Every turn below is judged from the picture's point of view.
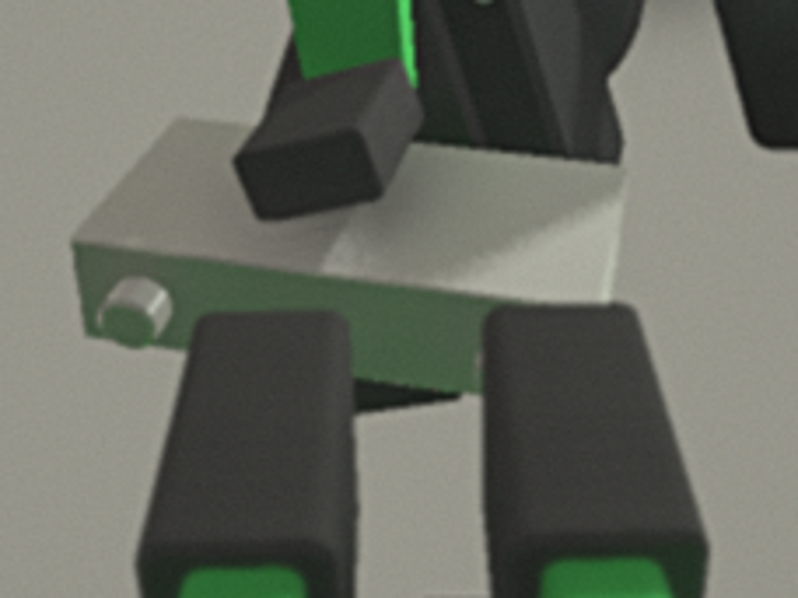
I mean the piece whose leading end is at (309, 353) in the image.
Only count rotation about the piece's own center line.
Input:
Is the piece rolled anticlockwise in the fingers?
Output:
no
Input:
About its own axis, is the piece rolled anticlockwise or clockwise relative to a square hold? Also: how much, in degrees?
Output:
19.9° clockwise
